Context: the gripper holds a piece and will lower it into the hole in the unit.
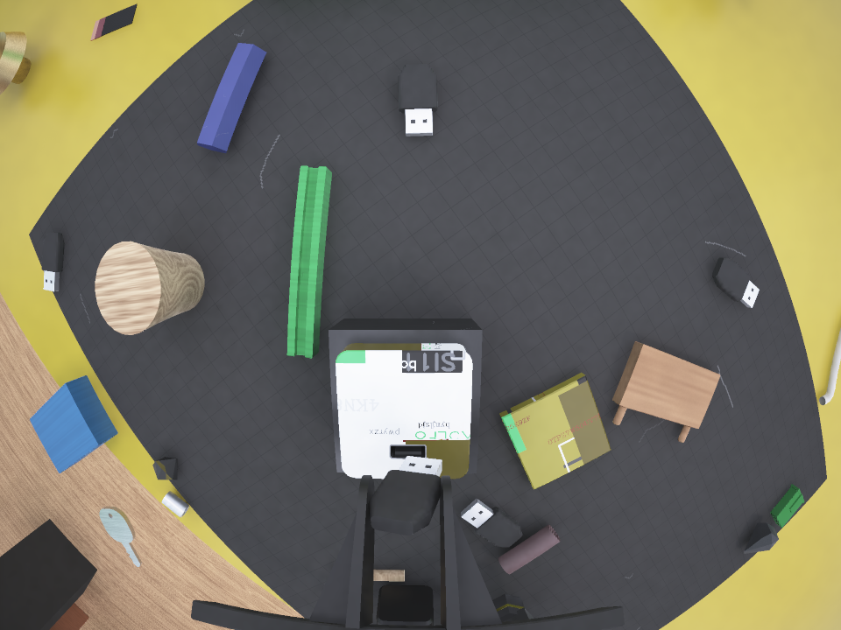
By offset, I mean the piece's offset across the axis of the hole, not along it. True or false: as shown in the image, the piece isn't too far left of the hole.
True

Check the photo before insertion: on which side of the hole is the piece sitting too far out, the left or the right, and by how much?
The right, 5.8 mm

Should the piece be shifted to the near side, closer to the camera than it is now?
No

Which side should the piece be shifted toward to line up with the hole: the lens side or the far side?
the far side

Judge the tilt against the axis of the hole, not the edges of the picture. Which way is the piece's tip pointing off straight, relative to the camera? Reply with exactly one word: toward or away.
toward

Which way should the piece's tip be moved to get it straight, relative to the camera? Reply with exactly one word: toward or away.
away

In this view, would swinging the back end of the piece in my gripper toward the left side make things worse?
Yes

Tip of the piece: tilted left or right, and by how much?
Right by 14°

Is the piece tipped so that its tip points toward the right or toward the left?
Its tip points toward the right.
